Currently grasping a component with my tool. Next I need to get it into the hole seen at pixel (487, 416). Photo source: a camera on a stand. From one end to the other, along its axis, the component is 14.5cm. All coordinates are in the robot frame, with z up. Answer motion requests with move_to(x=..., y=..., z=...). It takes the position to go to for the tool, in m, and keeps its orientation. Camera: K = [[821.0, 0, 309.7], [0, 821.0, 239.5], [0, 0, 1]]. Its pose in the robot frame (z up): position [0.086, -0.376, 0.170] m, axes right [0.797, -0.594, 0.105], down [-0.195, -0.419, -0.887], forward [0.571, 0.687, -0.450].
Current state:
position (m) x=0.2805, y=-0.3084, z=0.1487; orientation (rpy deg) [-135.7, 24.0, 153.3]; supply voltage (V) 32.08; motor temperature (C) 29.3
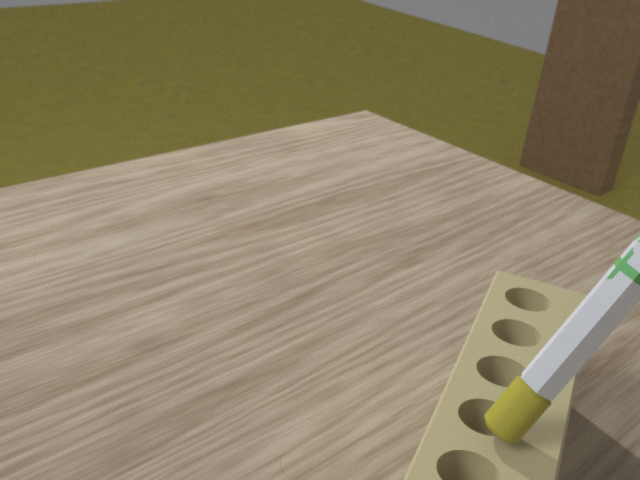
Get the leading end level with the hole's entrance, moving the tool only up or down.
move_to(x=0.2805, y=-0.3084, z=0.1466)

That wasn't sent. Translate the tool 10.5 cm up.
move_to(x=0.2805, y=-0.3084, z=0.2537)
